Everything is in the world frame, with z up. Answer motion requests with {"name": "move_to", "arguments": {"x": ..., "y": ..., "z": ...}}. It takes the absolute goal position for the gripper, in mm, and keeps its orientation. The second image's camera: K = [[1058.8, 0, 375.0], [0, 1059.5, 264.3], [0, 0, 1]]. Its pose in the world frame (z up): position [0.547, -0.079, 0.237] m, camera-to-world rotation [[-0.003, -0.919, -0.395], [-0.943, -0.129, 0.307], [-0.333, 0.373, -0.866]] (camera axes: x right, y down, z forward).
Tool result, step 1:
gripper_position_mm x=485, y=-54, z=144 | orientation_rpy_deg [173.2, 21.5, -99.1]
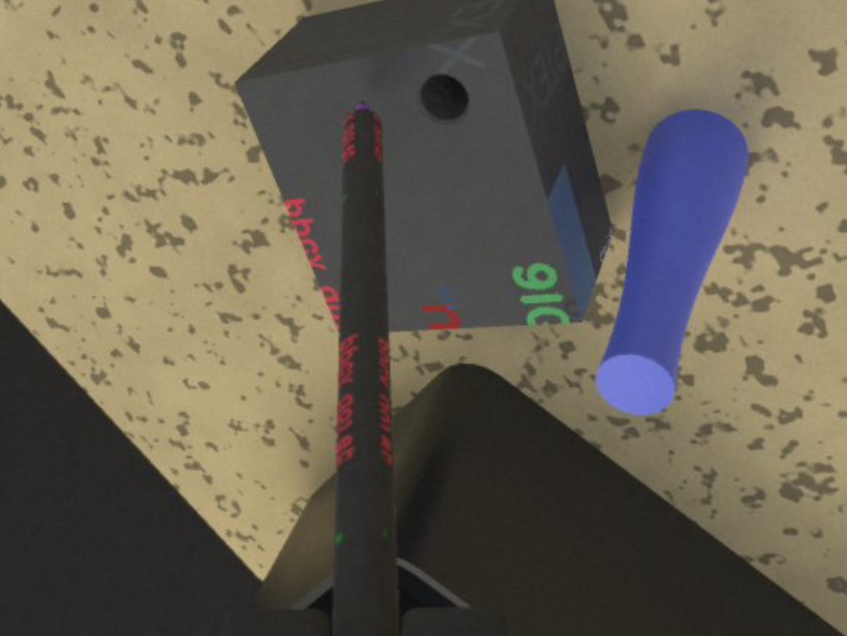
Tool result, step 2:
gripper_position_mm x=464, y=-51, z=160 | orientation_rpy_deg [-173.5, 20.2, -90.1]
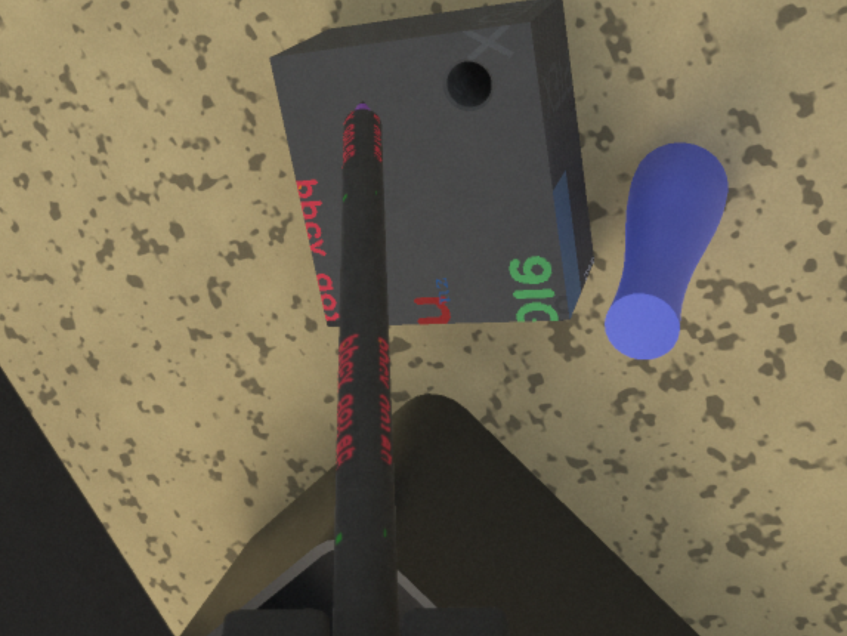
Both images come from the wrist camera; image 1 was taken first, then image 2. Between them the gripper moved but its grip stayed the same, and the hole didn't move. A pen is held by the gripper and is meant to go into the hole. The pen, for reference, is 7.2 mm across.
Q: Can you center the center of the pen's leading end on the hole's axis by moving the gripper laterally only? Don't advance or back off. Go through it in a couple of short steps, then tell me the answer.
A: Now at x=464, y=-51, z=160
Move by x=0, y=-16, z=0
x: 464 + 0 = 464
y: -51 - 16 = -67
z: 160 + 0 = 160
Final answer: {"name": "move_to", "arguments": {"x": 464, "y": -67, "z": 160}}
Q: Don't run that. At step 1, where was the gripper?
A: x=485, y=-54, z=144
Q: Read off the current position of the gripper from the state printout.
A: x=464, y=-51, z=160
